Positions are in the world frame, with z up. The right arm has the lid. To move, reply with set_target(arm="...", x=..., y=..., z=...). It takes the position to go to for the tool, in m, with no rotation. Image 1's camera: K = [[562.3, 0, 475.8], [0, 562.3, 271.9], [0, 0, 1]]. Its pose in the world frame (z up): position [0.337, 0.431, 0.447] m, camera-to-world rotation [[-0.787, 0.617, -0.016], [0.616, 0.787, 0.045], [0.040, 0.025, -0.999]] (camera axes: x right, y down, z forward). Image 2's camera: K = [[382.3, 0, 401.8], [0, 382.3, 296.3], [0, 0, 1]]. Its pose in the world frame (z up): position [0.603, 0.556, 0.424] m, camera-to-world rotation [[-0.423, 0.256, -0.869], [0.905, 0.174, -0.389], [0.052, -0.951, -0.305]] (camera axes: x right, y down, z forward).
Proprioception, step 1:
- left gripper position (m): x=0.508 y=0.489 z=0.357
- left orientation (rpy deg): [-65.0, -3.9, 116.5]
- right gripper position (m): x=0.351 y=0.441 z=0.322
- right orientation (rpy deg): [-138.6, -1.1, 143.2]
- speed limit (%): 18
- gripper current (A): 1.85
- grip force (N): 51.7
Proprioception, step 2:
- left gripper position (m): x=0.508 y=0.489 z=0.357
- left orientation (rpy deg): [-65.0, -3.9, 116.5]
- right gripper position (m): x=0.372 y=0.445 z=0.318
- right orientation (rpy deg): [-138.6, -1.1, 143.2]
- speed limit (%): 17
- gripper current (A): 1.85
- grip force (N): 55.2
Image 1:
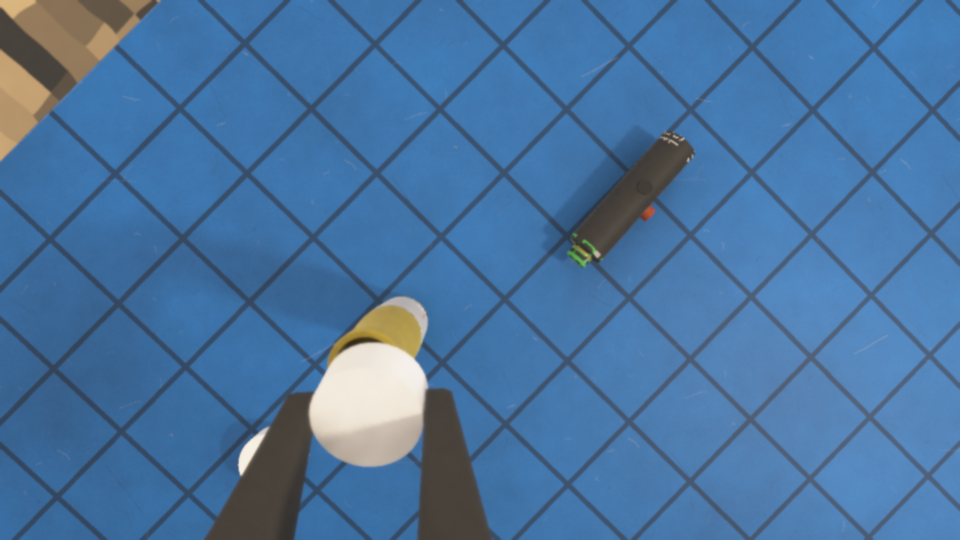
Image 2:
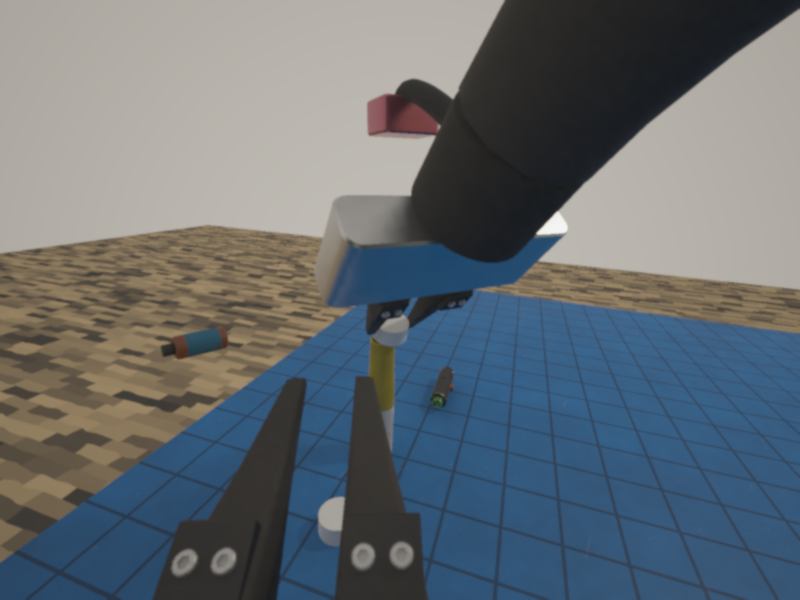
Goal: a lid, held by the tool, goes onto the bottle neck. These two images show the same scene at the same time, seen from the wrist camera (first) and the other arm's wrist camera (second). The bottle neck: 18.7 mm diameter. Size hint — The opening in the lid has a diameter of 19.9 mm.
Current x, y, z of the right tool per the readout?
x=0.372 y=0.445 z=0.318
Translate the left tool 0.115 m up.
set_target(arm="left", x=0.508, y=0.489, z=0.472)
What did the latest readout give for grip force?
55.2 N
